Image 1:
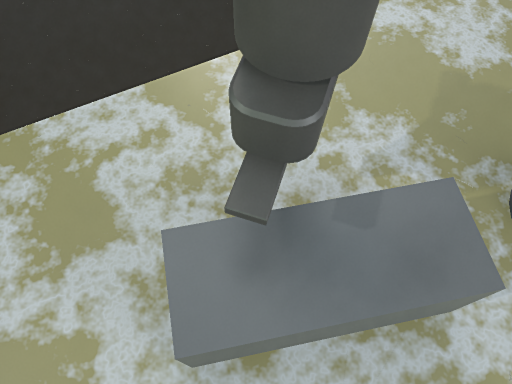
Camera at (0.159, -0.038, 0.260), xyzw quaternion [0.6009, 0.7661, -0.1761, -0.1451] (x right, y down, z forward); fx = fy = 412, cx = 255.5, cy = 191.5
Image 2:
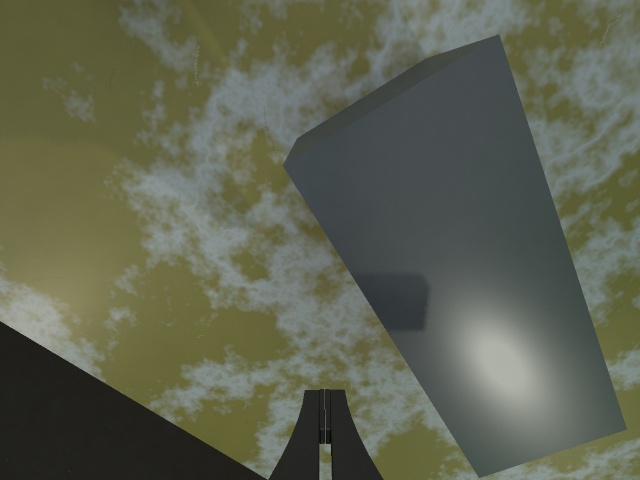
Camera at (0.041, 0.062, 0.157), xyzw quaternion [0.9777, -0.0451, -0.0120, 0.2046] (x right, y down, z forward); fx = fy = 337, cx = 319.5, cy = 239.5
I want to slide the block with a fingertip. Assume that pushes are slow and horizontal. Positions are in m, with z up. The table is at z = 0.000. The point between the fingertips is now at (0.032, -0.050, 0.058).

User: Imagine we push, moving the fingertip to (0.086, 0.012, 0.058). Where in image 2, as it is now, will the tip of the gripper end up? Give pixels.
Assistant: (475, 245)

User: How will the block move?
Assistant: It slides, and turns clockwise by about 30° (seen from above).
